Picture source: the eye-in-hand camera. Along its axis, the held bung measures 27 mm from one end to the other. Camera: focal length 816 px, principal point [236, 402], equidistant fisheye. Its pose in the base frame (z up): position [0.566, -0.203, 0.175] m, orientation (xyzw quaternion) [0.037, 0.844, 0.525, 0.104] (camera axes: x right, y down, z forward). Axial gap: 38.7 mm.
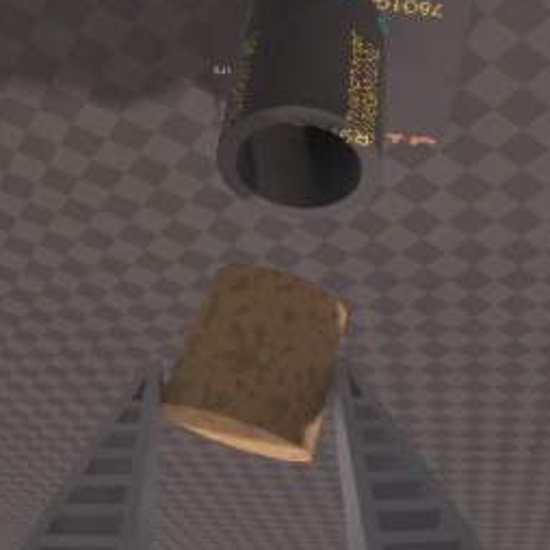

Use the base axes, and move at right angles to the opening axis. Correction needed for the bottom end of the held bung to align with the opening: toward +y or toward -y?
+y
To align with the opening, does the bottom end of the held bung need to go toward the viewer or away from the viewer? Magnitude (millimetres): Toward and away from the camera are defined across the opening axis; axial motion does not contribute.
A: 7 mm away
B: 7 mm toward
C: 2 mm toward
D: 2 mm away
A
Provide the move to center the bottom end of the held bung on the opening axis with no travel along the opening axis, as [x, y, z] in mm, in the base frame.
[1.0, 6.8, 0.0]
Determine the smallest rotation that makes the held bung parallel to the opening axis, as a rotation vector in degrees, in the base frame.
[11, -13, 0]
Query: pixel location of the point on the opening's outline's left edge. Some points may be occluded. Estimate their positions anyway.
[235, 160]
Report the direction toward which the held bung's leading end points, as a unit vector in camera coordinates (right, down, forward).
[0.32, -0.93, 0.19]
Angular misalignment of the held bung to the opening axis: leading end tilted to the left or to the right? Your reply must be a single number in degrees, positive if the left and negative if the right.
-11
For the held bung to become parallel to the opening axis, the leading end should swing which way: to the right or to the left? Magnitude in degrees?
11° left
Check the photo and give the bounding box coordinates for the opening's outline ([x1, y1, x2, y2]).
[235, 122, 362, 208]
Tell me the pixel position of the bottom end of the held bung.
[280, 296]
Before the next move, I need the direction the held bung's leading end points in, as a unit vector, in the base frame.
[-0.22, -0.19, -0.96]
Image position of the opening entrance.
[298, 168]
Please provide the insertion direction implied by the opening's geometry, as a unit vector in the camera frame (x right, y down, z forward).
[0.14, -0.89, 0.43]
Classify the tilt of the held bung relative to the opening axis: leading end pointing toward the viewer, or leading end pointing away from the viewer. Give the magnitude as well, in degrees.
14° toward
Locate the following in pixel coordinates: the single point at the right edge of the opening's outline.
[361, 176]
